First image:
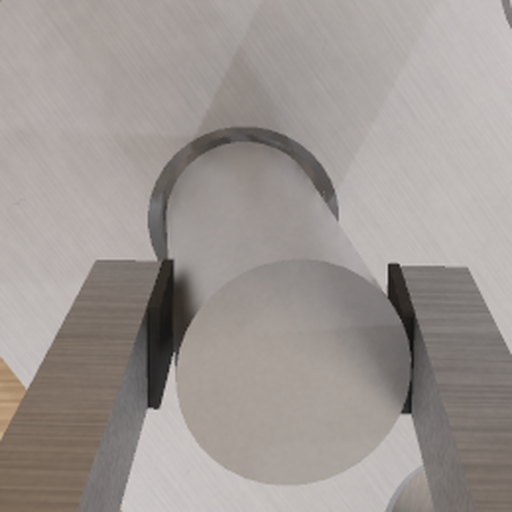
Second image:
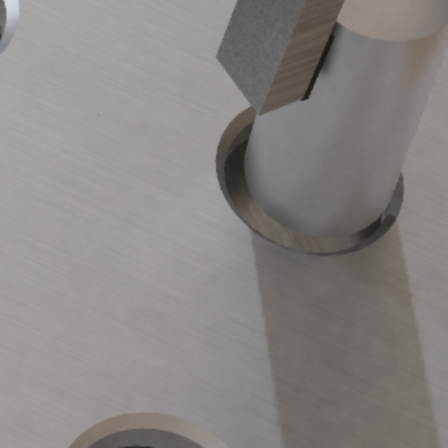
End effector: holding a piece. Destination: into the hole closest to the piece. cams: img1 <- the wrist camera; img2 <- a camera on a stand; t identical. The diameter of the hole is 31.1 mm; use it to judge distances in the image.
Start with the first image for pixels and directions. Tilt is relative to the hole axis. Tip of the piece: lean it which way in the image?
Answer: Right
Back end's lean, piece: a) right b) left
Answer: a
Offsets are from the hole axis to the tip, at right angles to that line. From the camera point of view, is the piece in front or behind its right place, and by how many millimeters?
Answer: In front, 1.6 mm
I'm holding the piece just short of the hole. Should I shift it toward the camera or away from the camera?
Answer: I should shift it away from the camera.
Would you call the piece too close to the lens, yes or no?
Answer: Yes
